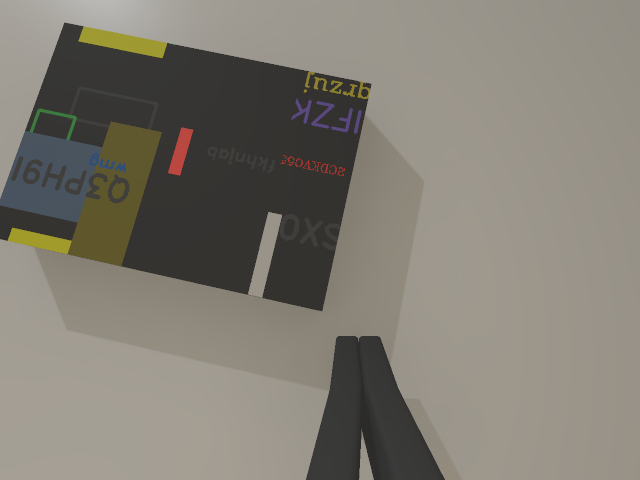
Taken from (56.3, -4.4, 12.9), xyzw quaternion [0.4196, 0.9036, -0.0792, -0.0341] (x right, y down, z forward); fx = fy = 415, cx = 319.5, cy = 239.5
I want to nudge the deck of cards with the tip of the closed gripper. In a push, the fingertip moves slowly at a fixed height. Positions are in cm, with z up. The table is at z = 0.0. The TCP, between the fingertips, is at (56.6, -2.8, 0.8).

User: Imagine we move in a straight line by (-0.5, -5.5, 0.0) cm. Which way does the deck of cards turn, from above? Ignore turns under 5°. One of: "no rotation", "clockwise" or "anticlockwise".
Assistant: no rotation

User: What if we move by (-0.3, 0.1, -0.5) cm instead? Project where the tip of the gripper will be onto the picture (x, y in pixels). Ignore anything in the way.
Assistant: (366, 351)

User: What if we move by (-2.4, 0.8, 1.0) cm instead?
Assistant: (441, 312)
